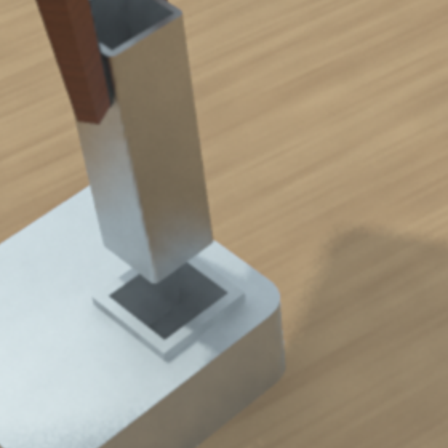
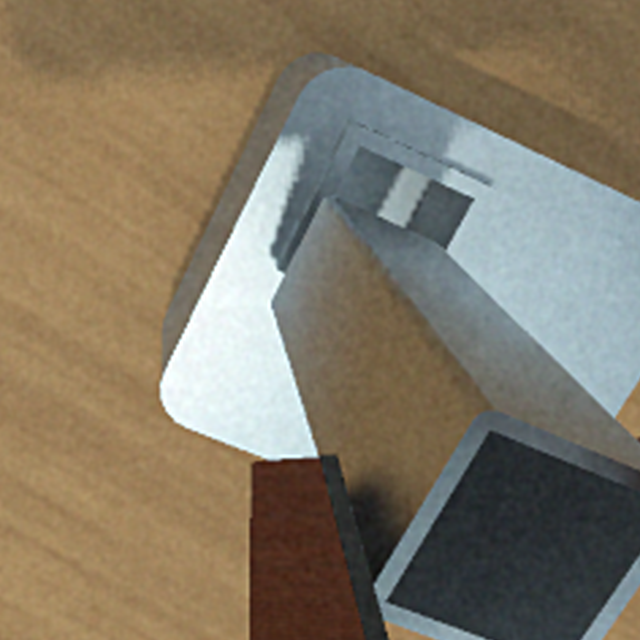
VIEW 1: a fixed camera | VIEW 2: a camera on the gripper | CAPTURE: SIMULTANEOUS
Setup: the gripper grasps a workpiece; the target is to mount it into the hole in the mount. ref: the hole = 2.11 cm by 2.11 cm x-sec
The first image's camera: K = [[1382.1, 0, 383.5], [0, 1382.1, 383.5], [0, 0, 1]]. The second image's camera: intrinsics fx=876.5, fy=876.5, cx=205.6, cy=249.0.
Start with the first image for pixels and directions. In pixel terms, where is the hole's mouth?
x=168, y=294
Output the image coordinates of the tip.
x=158, y=242
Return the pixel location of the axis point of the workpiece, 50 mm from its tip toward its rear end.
x=129, y=81
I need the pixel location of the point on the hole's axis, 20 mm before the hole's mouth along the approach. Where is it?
x=158, y=237
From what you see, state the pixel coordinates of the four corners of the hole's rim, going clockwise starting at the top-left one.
x=107, y=295, x=171, y=250, x=228, y=292, x=164, y=340
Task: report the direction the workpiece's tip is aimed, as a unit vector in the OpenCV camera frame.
[0.00, 0.62, 0.79]
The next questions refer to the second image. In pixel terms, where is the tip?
x=354, y=276
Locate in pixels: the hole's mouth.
x=386, y=230
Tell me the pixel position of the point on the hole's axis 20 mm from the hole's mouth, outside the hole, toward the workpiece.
x=420, y=269
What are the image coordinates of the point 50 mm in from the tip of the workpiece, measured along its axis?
x=457, y=442
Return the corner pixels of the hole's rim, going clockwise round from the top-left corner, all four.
x=359, y=145, x=474, y=198, x=412, y=310, x=300, y=261
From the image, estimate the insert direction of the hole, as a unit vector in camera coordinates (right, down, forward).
[-0.04, -0.29, 0.95]
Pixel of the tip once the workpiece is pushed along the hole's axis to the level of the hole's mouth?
x=342, y=257
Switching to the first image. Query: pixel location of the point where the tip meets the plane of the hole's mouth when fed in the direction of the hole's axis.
x=163, y=270
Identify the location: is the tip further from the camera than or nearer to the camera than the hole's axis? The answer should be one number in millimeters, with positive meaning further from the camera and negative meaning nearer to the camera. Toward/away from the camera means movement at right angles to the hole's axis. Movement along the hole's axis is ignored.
8.4
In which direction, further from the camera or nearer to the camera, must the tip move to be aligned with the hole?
Nearer
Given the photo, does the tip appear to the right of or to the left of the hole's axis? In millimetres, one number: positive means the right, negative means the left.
-0.1
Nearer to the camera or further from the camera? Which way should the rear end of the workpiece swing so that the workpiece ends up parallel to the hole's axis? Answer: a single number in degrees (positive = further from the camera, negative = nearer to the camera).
0
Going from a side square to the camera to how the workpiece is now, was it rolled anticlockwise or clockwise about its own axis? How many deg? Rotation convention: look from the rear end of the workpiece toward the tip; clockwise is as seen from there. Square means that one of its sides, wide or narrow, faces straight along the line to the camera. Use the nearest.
Anticlockwise, 34 degrees
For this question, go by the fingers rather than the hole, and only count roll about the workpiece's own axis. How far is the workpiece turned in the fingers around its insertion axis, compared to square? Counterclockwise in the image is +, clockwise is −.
-28°
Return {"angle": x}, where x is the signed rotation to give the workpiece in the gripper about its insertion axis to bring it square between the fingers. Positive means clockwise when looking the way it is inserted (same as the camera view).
{"angle": -28}
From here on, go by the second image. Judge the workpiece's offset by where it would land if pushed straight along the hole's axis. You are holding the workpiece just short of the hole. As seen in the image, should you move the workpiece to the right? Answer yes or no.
Yes
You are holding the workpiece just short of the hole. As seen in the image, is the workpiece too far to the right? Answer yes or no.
No
